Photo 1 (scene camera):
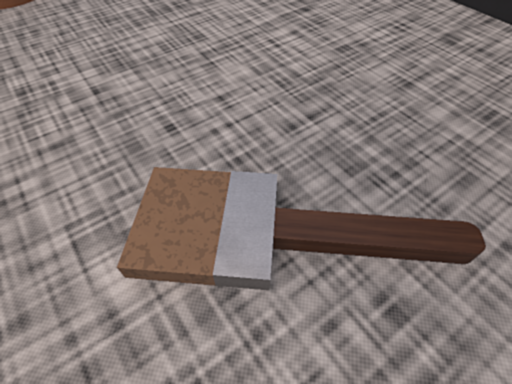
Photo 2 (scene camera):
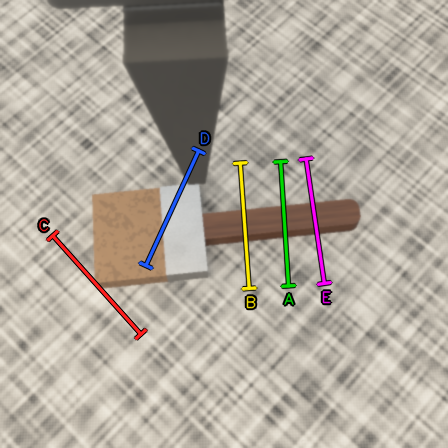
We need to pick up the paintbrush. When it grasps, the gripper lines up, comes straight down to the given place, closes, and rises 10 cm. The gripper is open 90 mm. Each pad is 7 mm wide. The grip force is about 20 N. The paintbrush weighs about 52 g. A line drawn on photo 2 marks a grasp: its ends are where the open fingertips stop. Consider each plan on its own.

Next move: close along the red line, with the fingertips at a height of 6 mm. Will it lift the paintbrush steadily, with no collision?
No

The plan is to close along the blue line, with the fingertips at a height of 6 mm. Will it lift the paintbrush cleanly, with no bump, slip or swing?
No
